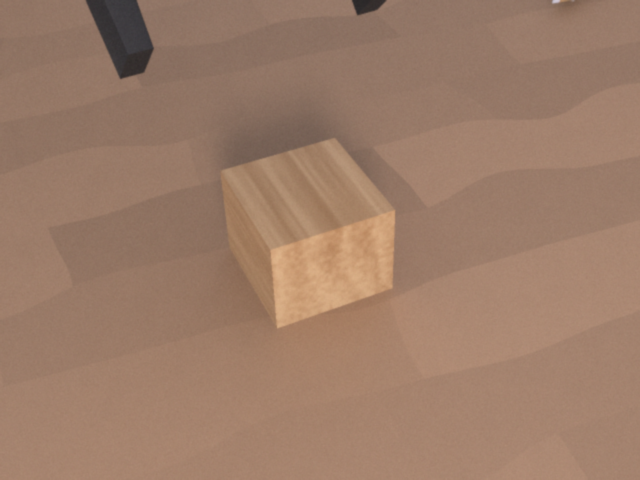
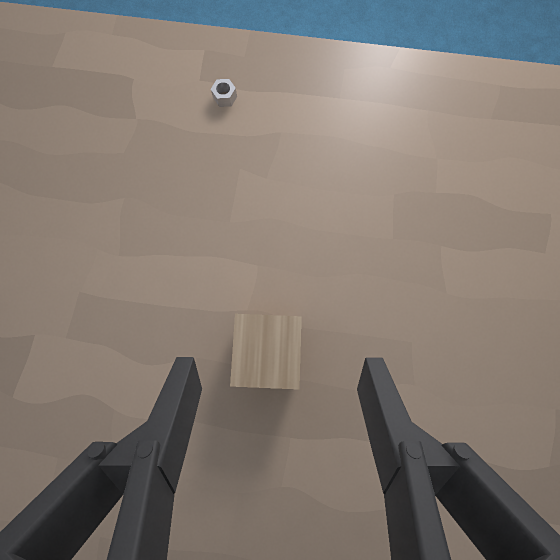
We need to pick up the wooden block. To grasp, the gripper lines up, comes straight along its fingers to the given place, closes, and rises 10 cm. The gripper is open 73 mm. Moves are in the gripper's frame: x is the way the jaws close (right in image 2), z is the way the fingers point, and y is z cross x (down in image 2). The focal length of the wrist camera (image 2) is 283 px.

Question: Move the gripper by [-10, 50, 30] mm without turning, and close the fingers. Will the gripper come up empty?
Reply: Yes.

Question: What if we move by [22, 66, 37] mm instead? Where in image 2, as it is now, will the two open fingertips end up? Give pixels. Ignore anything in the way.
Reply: [258, 388] and [363, 388]

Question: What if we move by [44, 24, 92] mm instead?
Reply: [289, 291] and [384, 291]

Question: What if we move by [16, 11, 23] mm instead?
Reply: [241, 351] and [376, 351]

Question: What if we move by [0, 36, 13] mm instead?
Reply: [214, 395] and [344, 395]

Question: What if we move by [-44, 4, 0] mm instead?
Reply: [104, 379] and [264, 379]

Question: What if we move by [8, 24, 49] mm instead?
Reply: [235, 332] and [349, 332]

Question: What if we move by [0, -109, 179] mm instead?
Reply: [231, 76] and [329, 77]

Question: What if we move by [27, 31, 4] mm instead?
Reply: [261, 403] and [400, 404]
